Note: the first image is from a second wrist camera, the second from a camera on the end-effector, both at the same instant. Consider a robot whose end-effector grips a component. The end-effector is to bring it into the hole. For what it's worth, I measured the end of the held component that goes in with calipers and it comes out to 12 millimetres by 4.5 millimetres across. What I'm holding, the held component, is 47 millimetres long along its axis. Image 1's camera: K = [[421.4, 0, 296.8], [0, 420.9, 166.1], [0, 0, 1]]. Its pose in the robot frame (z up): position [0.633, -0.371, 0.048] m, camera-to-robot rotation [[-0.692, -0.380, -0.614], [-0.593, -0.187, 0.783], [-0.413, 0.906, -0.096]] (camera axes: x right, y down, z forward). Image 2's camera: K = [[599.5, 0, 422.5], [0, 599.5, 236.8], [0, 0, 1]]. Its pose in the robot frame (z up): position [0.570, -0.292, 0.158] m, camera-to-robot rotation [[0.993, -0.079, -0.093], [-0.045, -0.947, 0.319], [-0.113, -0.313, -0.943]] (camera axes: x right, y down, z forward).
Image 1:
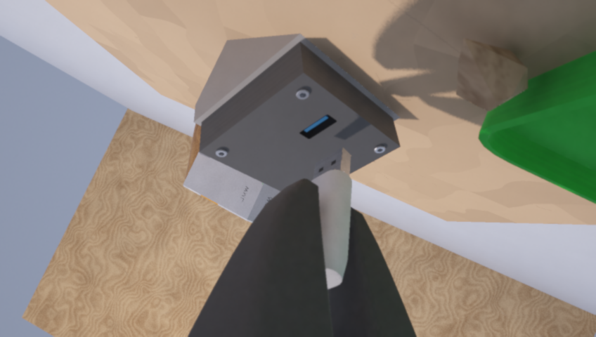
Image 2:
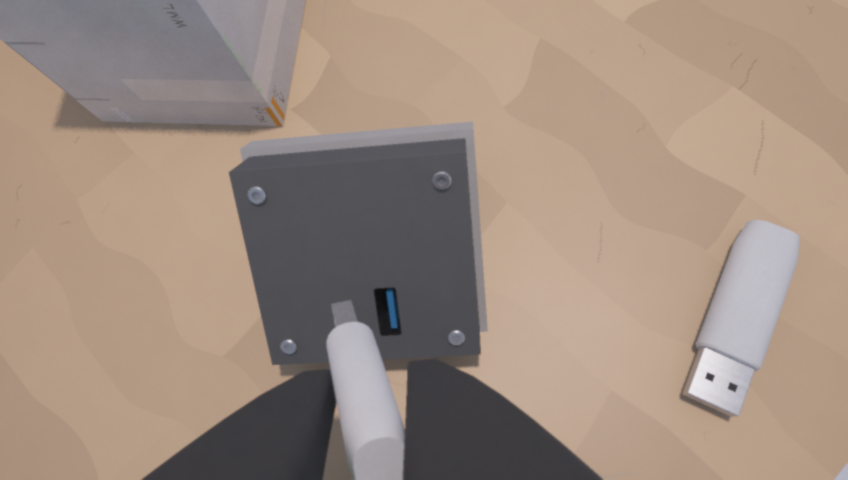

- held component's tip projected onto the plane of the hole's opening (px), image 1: (330, 140)
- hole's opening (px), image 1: (317, 127)
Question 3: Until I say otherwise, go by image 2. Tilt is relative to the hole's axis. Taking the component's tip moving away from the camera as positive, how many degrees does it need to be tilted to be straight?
-7°
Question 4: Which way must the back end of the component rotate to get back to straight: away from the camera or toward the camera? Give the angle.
Away from the camera, 7°
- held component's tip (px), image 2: (345, 325)
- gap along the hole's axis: 8.1 mm
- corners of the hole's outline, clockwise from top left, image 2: (373, 288), (395, 287), (402, 335), (380, 336)
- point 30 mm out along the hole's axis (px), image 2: (369, 389)
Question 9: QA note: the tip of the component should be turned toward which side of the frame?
Right
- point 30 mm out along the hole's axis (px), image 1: (328, 205)
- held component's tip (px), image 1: (333, 158)
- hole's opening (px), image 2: (387, 312)
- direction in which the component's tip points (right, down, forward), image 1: [0.14, -0.66, 0.73]
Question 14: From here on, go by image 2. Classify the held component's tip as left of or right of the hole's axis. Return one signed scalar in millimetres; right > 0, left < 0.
-8.5
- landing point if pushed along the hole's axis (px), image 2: (351, 307)
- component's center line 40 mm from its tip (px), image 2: (374, 440)
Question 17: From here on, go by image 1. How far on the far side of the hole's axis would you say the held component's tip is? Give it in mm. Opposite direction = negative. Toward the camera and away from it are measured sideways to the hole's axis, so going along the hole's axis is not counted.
7.9
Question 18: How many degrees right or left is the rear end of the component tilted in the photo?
10° left.
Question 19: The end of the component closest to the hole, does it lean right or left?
It leans right.
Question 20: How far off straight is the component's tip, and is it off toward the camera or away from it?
14°, away from the camera
